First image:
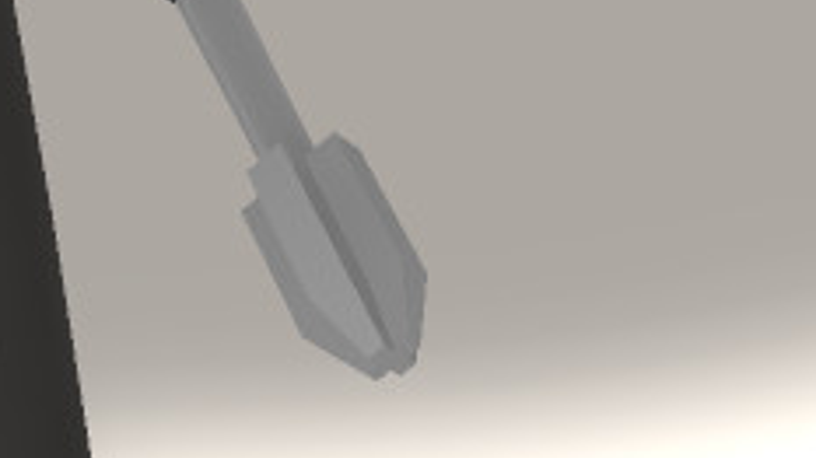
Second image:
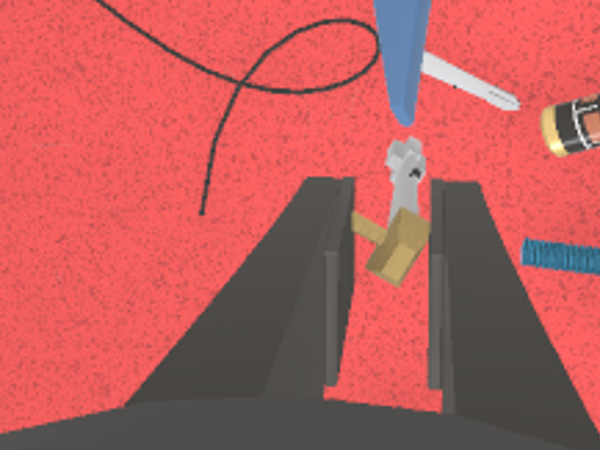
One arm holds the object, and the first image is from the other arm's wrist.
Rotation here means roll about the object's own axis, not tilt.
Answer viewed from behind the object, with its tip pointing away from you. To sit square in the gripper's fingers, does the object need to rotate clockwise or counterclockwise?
Counterclockwise
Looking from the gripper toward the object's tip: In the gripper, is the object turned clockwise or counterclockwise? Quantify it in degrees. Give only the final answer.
30 degrees clockwise
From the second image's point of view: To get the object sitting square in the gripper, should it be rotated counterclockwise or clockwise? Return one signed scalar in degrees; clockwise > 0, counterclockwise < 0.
-30
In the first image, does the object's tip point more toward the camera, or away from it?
Toward
